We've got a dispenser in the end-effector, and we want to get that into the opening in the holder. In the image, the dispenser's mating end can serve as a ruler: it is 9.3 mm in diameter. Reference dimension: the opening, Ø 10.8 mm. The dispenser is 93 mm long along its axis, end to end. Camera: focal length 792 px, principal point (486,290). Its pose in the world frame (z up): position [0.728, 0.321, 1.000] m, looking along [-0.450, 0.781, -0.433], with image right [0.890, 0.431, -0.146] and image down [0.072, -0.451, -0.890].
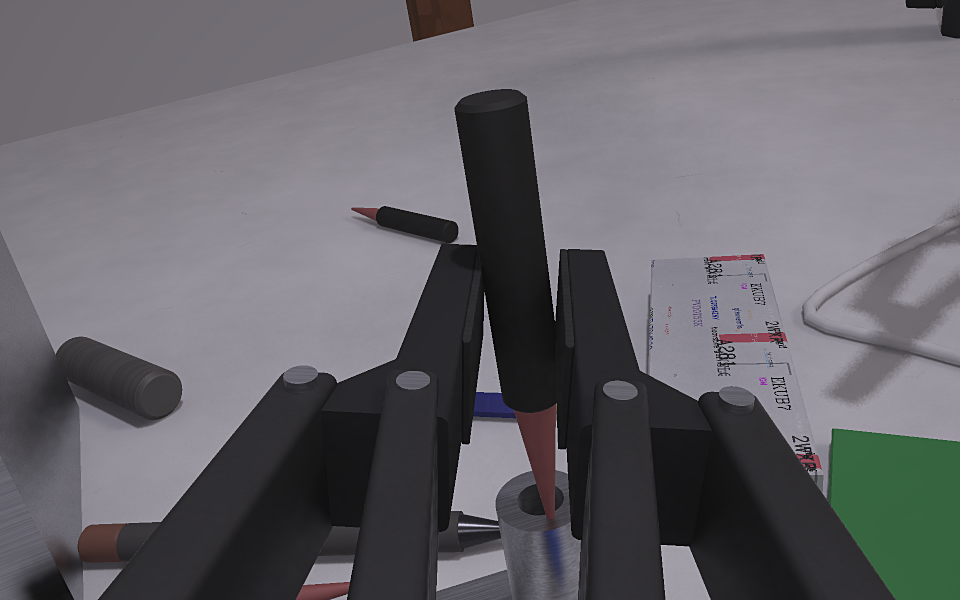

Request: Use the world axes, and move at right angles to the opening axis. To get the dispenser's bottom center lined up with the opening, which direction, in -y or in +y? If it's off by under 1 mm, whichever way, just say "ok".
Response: +y
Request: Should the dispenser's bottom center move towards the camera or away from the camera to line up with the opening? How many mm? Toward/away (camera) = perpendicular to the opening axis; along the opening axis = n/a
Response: Away, 6.4 mm
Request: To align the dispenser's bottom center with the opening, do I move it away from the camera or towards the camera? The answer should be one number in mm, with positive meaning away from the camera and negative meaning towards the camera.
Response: 6.4
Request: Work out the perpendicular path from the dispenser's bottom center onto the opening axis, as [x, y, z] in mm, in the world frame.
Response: [-4.5, 4.8, 0.0]
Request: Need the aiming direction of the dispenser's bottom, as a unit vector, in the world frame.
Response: [0.00, 0.00, -1.00]
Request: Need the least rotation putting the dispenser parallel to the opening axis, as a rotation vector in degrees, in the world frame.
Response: [0, 0, 0]
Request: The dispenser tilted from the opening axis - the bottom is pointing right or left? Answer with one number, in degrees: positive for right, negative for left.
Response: 0
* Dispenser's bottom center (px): (550,516)
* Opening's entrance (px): (540,498)
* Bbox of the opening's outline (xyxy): [517, 483, 563, 515]
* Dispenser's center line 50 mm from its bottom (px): (522,319)
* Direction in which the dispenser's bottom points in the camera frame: [0.15, 0.89, 0.43]
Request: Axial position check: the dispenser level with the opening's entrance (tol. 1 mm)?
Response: Yes
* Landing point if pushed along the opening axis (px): (550,517)
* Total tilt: 0 deg
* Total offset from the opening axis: 6.6 mm
